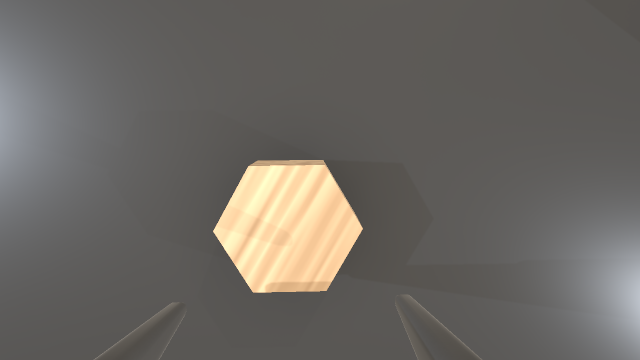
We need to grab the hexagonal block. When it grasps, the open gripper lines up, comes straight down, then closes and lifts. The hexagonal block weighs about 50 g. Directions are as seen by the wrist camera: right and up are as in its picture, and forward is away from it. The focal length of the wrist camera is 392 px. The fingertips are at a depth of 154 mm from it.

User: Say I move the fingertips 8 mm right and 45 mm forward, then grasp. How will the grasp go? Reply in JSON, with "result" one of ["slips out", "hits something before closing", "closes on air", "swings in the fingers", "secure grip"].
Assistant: {"result": "slips out"}
